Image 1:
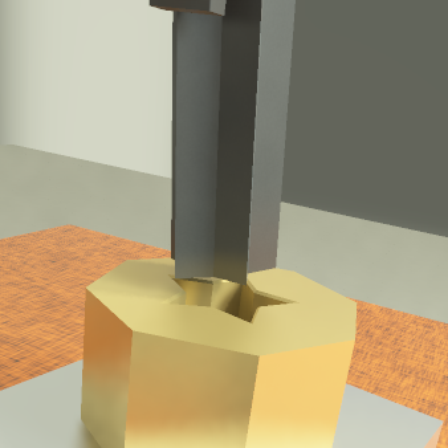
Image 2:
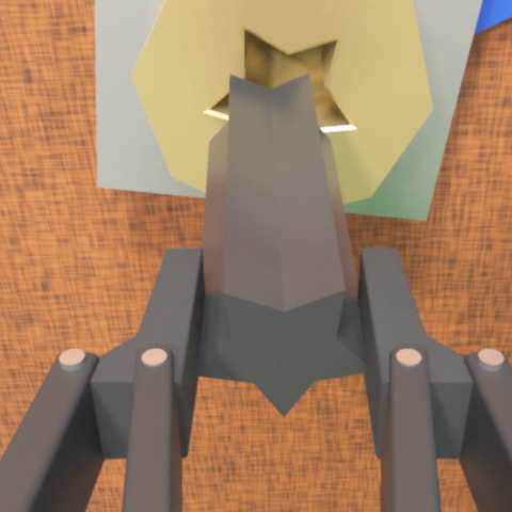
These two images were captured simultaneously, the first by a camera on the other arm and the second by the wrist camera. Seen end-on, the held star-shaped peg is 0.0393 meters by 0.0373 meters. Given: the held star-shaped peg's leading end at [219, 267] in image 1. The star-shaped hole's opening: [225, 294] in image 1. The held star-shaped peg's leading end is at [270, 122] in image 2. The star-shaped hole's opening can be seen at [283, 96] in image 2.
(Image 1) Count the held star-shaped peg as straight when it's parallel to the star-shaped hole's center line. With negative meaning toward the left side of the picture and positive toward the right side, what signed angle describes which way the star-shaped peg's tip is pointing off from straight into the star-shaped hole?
+5°

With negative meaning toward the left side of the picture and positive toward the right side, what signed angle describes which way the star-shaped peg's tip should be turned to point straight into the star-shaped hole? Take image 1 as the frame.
-5°

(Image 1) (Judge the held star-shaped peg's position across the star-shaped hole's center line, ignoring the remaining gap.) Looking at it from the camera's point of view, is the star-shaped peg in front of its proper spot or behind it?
behind

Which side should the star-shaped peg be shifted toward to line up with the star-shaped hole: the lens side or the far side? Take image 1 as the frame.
the lens side

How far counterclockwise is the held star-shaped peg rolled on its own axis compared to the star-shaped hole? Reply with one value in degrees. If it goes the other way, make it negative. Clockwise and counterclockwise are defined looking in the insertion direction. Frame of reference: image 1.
7

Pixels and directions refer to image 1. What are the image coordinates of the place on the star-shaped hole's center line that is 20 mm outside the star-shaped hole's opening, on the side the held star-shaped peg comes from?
[232, 239]

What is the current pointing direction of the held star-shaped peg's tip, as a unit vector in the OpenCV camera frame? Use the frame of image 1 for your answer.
[-0.05, 0.93, 0.37]

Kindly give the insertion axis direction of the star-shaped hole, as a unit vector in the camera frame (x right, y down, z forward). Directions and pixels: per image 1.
[-0.13, 0.92, 0.36]

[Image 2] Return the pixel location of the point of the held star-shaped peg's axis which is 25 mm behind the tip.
[272, 162]

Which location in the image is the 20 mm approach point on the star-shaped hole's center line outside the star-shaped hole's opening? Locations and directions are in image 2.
[283, 121]

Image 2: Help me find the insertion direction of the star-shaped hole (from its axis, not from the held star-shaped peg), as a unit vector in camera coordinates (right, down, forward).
[0.00, -0.55, 0.84]

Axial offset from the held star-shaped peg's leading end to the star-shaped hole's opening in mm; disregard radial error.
7.5 mm

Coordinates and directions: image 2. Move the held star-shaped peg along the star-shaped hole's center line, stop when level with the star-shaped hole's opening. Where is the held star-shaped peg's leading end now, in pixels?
[270, 113]

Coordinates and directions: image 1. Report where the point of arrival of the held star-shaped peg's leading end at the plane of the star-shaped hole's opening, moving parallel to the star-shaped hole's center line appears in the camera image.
[217, 287]

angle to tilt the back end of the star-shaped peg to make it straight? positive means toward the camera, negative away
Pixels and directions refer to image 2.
+4°

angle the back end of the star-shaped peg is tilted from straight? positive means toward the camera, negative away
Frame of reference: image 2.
-4°

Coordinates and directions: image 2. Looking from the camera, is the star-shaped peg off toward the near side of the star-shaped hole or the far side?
Far side
